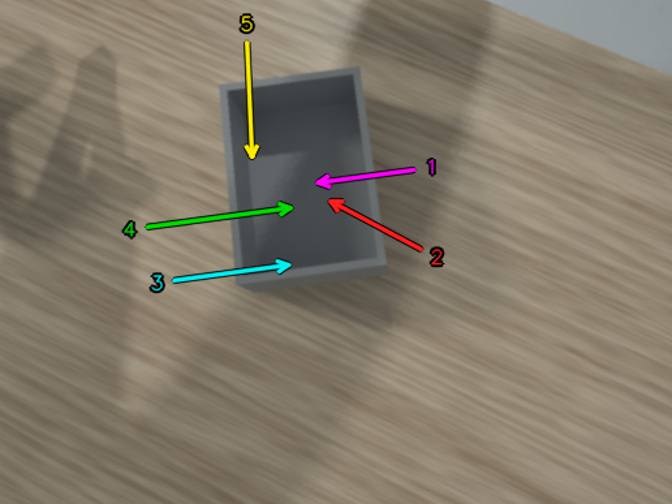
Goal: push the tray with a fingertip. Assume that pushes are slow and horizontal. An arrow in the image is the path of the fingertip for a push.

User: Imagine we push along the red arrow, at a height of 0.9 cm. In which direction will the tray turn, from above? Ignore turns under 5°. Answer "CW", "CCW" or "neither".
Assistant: CW
